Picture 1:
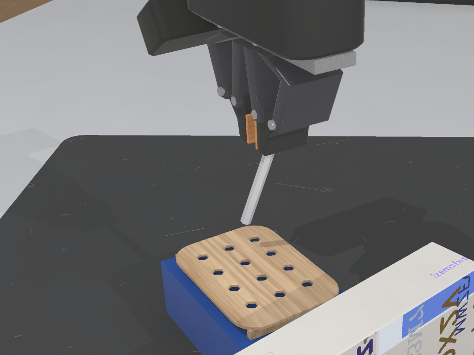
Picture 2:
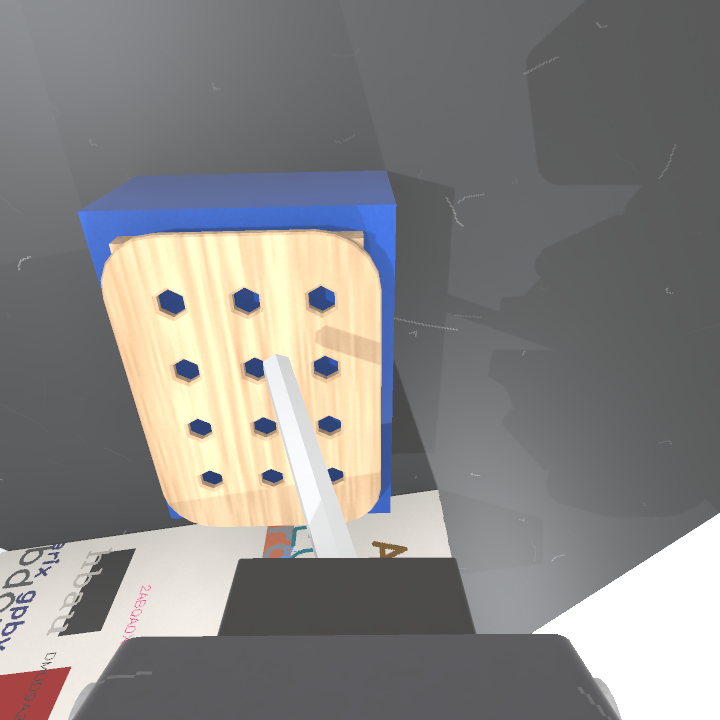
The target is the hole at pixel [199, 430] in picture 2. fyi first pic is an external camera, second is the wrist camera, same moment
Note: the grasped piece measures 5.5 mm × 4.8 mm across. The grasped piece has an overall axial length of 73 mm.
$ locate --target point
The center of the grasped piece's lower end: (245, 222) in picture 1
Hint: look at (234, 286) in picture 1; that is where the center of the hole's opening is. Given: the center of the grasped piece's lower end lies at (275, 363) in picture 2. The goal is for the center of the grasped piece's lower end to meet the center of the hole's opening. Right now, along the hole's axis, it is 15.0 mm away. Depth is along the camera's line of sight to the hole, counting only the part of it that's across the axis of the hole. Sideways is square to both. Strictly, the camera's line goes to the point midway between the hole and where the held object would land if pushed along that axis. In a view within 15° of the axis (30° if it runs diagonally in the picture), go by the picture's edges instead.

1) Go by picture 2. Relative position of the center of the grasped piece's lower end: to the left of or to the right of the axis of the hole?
Right
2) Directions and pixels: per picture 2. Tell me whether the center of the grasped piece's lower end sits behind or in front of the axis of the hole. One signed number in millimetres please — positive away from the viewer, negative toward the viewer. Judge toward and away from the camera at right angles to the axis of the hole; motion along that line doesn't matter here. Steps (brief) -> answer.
Picture 2: tip at (275, 363), hole at (199, 430)
Picture 1: tip at (245, 222), hole at (234, 286)
Let g be the gap along the axis, d the offset away from picture 2's camera, and s the offset to the right in picture 2
s ≈ 10.5 mm
In picture 2 it looks -15.8 mm out along the axis: 0.67 g + 0.74 d - 0.05 s = -15.8
In picture 1 it looks 32.1 mm out along the axis: 0.82 g - 0.57 d + 0.04 s = 32.1
Solving: g = 14.9 mm, d = -34.1 mm
Final answer: -34.1
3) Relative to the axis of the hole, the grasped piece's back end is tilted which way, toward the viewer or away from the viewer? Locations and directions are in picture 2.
Away
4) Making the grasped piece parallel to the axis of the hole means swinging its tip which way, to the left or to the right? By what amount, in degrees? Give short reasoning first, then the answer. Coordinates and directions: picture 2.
Tip at (275, 363)
30 mm back along its center line: (316, 495)
If it were straight, that would be at (248, 481)
The difference has a component of 71.4 px to the right
At about 7.15 px/mm, that's 71.4 / 7.15 = 10.0 mm
Its back end leans asin(10.0 / 30) = 19° that way, so its tip points to the left
Final answer: Right, 19°
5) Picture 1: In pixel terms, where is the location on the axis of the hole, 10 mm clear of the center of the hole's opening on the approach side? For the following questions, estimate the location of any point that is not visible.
(232, 269)
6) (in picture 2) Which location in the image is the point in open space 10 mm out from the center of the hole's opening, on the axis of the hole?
(188, 459)
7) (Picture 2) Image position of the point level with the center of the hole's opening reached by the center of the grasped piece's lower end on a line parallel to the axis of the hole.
(284, 326)
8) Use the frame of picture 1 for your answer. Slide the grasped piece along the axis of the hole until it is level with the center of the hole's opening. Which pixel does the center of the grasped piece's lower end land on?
(246, 247)
